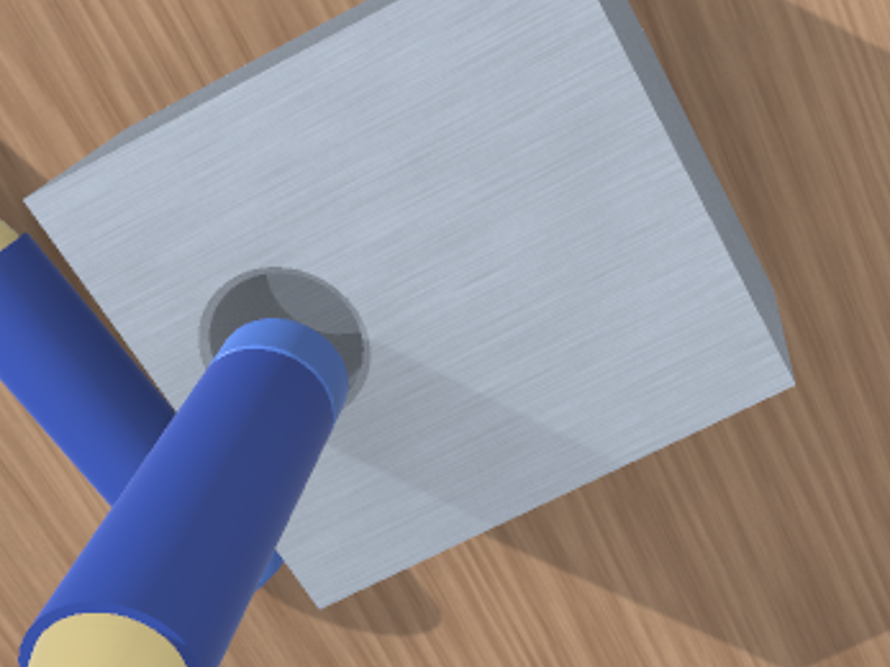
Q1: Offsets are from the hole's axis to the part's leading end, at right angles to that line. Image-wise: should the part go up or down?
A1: Up
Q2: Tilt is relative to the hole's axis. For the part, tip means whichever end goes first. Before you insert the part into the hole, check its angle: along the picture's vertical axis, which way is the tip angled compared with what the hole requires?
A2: Up
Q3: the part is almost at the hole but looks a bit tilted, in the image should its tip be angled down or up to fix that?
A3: its tip should be angled down.
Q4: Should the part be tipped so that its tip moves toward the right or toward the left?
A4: Its tip should move toward the left.
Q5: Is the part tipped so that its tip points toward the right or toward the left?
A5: Its tip points toward the right.
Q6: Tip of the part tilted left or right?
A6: Right
